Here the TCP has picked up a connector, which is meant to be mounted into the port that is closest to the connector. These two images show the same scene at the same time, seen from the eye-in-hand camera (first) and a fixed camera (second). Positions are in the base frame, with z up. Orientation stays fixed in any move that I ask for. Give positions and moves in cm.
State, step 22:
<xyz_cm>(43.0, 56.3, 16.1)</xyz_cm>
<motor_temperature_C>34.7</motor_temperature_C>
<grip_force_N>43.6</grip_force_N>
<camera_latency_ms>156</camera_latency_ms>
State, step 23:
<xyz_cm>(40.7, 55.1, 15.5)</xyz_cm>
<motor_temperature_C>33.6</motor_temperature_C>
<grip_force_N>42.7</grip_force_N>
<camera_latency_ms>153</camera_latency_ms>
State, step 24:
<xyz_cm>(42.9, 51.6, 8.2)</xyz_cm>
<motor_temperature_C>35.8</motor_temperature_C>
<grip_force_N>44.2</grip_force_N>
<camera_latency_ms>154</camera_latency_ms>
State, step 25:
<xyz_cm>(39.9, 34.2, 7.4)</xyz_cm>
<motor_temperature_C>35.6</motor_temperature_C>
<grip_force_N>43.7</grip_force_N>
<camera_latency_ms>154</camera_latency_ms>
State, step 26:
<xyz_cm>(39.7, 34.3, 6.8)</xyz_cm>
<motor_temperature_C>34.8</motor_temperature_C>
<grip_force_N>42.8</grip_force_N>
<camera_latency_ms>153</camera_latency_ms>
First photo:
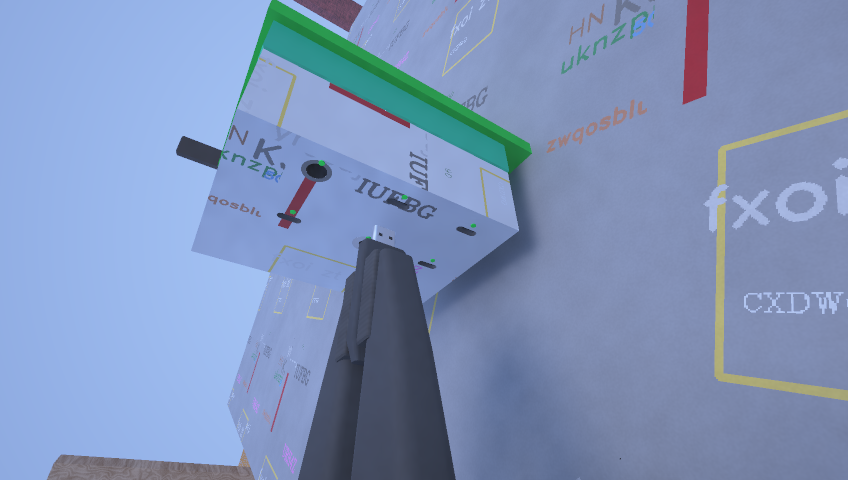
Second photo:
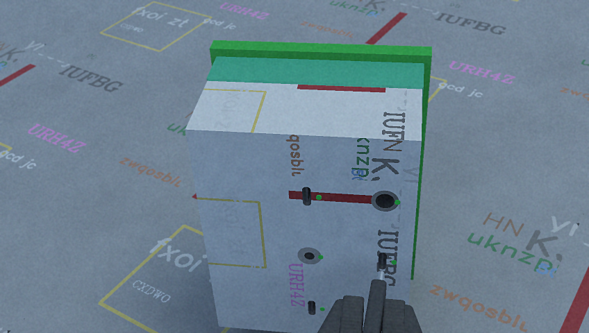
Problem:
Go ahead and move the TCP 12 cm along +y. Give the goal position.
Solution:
(39.7, 46.3, 6.8)
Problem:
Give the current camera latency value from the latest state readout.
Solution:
153 ms
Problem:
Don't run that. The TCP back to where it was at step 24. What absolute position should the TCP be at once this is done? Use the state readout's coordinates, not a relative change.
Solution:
(42.9, 51.6, 8.2)
